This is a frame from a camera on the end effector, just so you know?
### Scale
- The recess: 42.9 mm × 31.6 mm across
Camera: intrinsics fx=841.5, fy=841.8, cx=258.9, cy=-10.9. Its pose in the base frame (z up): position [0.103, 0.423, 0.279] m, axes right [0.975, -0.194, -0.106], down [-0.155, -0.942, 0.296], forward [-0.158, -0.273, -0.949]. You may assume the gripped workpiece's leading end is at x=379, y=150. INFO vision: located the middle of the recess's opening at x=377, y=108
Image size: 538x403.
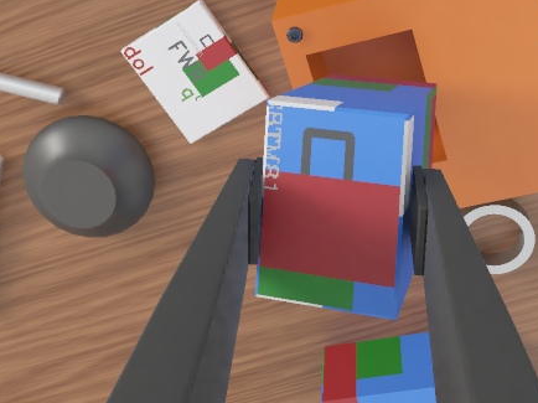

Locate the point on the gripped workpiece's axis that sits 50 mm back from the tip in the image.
x=346, y=189

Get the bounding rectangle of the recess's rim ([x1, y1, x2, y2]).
[305, 29, 447, 182]

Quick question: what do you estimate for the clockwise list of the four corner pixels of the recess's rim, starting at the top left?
x=305, y=55, x=412, y=29, x=447, y=160, x=344, y=182

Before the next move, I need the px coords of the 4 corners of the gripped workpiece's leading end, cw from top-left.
x=335, y=76, x=434, y=85, x=425, y=227, x=327, y=214

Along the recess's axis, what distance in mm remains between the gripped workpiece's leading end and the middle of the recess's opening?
18.1 mm

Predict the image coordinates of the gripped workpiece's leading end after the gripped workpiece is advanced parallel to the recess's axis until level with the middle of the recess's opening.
x=378, y=121

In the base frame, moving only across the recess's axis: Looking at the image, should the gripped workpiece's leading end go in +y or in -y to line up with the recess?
+y

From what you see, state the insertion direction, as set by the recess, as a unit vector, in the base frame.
[0.00, 0.00, -1.00]

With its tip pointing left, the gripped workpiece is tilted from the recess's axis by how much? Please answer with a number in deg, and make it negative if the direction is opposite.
-9

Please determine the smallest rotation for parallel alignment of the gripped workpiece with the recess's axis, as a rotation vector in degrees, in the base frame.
[19, 7, 0]

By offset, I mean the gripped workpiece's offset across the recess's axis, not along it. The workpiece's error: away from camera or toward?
Away from the camera.

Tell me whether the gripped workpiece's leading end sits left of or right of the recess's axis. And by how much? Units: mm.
0.0 mm

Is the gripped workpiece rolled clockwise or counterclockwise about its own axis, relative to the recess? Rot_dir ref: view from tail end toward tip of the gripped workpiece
Clockwise

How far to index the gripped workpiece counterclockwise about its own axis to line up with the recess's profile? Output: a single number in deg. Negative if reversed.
17

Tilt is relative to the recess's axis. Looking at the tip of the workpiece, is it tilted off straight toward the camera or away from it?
Away

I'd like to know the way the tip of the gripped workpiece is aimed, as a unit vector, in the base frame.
[0.12, -0.33, -0.94]
